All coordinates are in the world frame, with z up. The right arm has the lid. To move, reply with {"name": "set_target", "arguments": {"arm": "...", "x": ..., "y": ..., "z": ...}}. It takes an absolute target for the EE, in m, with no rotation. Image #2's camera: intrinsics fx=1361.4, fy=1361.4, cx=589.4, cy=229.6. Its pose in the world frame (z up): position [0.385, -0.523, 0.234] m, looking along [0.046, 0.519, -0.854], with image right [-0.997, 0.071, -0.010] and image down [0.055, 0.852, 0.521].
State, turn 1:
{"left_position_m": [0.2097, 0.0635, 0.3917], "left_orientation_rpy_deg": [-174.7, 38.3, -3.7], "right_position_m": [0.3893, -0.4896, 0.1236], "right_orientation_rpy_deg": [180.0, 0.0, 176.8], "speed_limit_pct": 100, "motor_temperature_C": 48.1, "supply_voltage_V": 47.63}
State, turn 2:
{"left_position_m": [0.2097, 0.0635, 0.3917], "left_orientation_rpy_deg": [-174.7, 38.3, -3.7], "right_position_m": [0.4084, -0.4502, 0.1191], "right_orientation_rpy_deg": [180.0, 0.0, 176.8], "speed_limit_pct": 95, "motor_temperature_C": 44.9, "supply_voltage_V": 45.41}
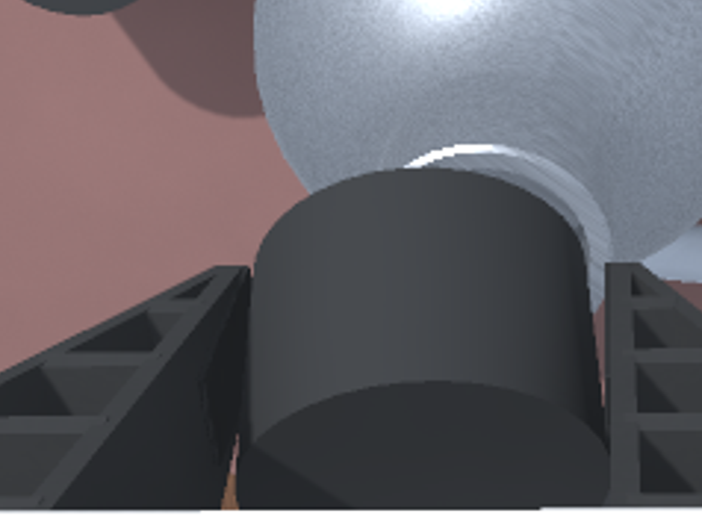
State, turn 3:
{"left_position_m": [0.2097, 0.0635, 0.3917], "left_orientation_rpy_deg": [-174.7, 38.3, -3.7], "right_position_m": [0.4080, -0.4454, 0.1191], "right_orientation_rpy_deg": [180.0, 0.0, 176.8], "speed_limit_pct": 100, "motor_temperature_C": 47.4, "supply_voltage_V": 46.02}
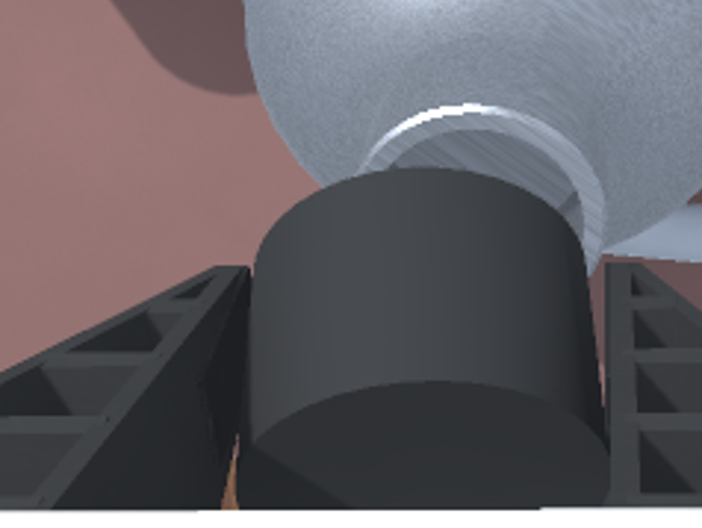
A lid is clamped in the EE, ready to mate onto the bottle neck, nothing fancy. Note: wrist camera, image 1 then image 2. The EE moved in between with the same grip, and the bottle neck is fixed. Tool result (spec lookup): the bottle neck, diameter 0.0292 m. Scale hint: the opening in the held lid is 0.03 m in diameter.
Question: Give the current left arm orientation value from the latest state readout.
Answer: [-174.7, 38.3, -3.7]

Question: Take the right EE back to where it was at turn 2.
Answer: {"name": "set_target", "arguments": {"arm": "right", "x": 0.4084, "y": -0.4502, "z": 0.1191}}
